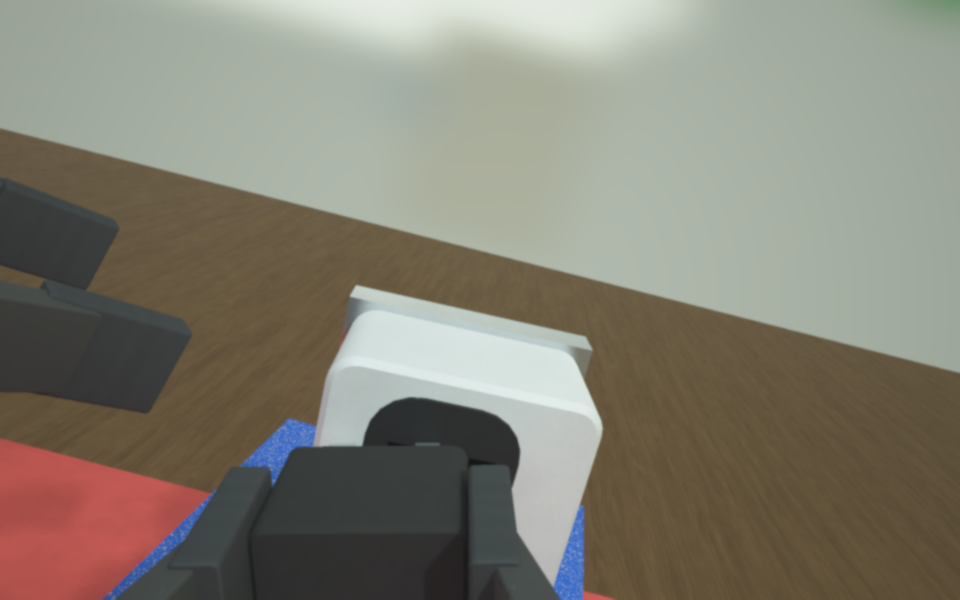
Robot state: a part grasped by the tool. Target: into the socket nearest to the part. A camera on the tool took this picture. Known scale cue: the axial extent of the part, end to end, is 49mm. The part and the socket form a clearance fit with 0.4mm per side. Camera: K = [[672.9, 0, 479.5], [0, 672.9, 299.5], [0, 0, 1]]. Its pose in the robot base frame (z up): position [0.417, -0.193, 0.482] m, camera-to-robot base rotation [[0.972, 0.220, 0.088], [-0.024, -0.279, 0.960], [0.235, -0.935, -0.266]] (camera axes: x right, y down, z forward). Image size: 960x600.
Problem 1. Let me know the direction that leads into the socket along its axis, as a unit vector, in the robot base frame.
[0.00, 1.00, 0.00]
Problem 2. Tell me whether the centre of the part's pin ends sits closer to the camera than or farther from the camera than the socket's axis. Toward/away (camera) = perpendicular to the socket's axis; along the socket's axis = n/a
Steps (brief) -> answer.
Leading end at [386, 449], socket at [439, 460]
Gap along the axis ≈ 0.2 mm
Pushed straight in, it lands at [386, 448]
Its miss has a component of 4.7 px closer to the camera
Scale that way ≈ 3.37 px/mm
Offset = 4.7 / 3.37 = 1.4 mm
Answer: closer
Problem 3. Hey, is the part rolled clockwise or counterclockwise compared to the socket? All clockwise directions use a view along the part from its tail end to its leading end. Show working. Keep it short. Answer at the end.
Across its leading end, its midline runs from [332, 449] to [439, 448]
Matched to the socket, that would run from [333, 438] to [438, 459]
So it's rolled about 13° counterclockwise
Answer: counterclockwise
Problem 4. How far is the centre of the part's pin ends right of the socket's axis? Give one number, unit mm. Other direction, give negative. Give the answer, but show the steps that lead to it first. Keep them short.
Leading end at [386, 449], socket at [439, 460]
Gap along the axis ≈ 0.2 mm
Pushed straight in, it lands at [386, 448]
Its miss has a component of 54.8 px left
Scale that way ≈ 3.77 px/mm
Offset = 54.8 / 3.77 = 14.5 mm
Answer: -14.5
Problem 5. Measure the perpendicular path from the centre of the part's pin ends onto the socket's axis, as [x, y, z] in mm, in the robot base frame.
[14.6, 0.0, -0.2]
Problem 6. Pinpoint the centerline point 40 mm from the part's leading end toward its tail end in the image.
[365, 544]
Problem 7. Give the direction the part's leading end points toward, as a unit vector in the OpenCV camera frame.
[-0.03, -0.28, 0.96]
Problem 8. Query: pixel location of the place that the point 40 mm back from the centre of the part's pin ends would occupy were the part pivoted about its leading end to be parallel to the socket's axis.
[365, 543]
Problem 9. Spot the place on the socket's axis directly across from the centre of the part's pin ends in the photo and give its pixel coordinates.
[439, 460]
